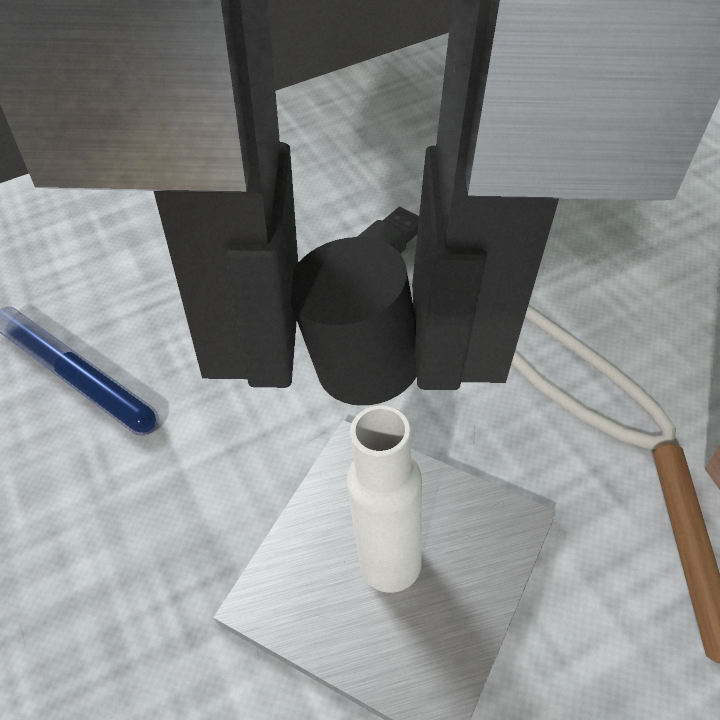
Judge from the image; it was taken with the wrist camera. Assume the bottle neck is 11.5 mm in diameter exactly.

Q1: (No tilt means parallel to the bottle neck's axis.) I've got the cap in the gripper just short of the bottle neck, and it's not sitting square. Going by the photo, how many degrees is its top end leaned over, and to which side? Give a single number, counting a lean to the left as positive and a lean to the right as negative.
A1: 6.6°
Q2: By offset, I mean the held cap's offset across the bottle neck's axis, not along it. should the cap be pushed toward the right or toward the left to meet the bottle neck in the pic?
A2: toward the right
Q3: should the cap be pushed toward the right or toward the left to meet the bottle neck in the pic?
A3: toward the right
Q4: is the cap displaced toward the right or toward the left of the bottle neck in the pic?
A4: toward the left
